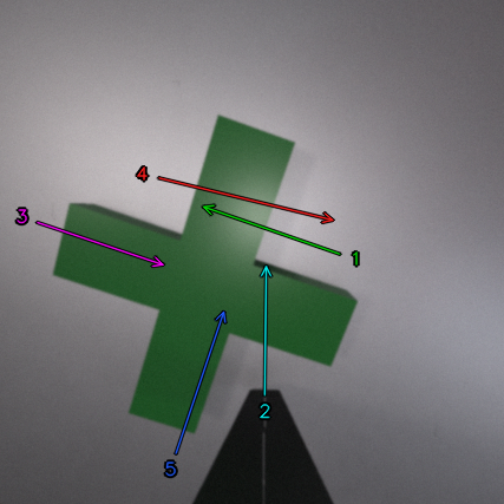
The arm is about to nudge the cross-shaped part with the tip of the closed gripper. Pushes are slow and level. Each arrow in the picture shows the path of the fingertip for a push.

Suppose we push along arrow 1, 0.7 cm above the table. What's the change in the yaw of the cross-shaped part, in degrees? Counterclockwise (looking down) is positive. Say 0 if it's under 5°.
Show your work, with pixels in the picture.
The push goes from (339, 254) to (203, 206).
In the picture, it goes mostly left.
The center of mass is at (209, 283).
The push's line passes above the center of mass.
Pushing left, above the center of mass, turns it counterclockwise.
Answer: 27
